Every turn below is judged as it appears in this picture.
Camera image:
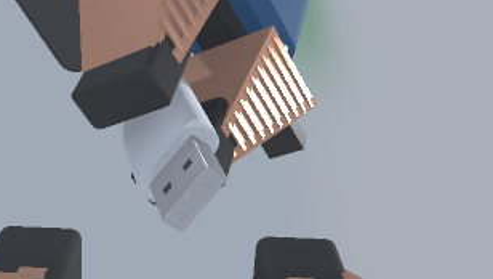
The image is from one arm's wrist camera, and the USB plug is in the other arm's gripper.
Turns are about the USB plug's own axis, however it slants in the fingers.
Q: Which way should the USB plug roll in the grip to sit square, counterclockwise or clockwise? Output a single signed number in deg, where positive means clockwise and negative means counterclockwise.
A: 19

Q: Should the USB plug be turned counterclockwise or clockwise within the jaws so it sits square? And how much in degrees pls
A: 19 degrees clockwise
